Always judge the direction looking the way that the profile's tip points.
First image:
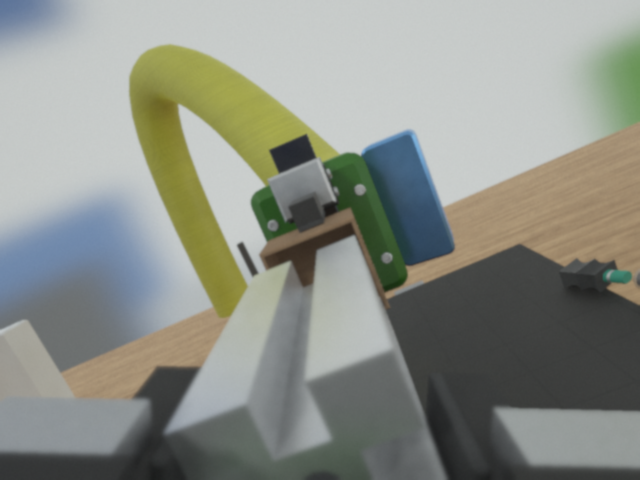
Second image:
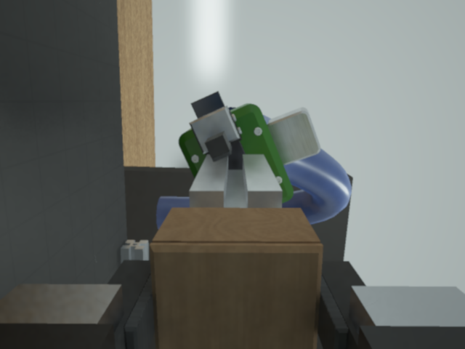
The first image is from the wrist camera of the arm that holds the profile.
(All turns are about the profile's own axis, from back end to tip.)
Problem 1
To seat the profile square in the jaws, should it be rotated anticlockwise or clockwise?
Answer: clockwise

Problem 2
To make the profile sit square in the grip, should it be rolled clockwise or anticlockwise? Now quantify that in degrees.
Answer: clockwise, 24°
